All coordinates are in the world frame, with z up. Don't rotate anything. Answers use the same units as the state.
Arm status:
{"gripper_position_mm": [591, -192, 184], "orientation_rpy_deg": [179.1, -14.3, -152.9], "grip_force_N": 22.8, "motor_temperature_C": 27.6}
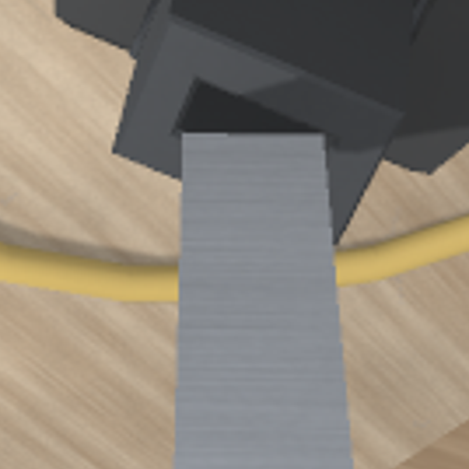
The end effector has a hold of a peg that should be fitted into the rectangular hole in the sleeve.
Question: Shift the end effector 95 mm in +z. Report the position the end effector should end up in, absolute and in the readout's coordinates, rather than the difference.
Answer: [591, -192, 279]

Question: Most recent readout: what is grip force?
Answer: 22.8 N
